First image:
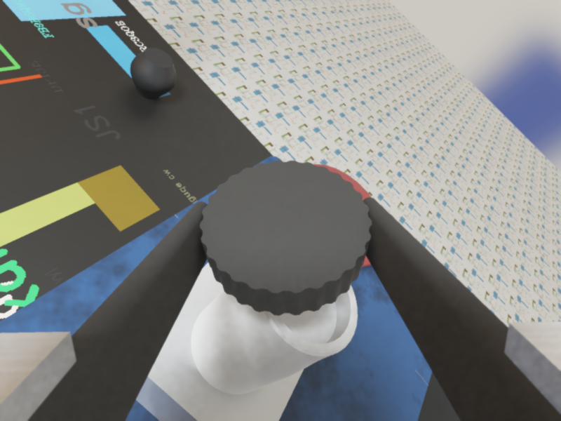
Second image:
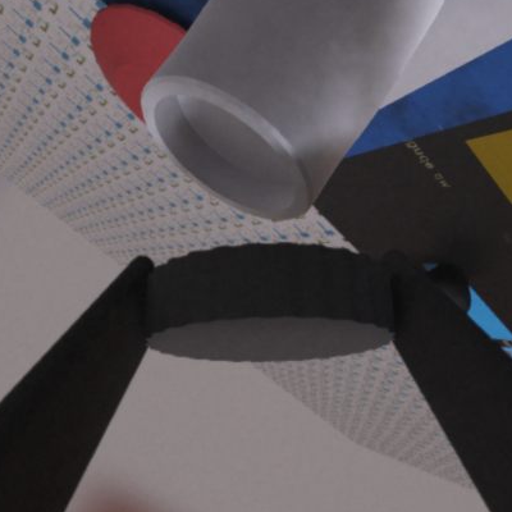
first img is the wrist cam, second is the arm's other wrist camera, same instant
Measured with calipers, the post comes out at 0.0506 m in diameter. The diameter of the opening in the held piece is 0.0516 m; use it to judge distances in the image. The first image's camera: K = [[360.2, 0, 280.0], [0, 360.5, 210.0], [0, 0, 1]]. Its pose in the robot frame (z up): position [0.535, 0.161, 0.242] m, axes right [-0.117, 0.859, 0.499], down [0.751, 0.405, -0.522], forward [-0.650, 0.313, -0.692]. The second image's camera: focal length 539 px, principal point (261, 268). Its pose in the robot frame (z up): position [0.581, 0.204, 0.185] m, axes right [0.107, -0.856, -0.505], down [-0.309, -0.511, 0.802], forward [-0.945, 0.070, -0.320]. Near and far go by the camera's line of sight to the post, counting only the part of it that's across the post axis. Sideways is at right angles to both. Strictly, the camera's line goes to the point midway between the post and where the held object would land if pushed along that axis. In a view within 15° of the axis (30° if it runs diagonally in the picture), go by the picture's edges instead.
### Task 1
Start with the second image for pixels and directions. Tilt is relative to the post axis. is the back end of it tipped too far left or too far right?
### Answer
right

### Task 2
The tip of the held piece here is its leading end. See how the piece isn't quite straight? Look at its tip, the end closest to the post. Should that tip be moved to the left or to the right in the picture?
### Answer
Right

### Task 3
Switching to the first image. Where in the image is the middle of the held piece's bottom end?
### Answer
(285, 242)

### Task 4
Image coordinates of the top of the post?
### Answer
(312, 293)

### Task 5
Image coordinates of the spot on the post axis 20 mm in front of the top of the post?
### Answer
(340, 274)

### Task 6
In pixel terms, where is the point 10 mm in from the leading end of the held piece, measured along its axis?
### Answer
(285, 225)

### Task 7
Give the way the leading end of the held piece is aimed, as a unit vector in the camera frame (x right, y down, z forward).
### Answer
[0.03, 0.66, 0.75]

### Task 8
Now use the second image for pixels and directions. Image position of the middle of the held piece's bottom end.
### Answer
(268, 284)

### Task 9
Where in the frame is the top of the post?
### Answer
(223, 159)

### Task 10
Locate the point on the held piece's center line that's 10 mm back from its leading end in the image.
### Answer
(269, 324)

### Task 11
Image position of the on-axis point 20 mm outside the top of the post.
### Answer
(179, 220)

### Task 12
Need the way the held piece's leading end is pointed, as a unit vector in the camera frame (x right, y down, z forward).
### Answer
[-0.02, -0.95, 0.31]

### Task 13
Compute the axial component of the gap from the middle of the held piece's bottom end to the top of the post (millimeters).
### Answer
21

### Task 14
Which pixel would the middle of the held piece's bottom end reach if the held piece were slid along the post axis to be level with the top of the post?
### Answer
(310, 215)

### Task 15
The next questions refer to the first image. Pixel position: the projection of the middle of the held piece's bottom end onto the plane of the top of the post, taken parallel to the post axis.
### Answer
(259, 266)
